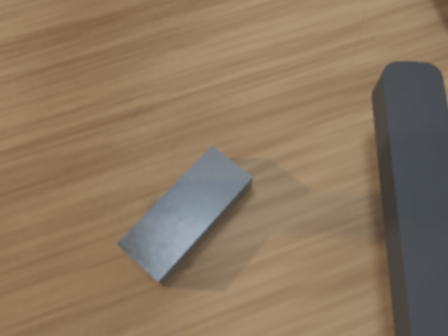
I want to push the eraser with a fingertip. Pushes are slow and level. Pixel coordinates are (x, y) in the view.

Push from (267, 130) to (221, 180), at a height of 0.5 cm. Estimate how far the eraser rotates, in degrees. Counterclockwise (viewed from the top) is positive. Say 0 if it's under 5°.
0
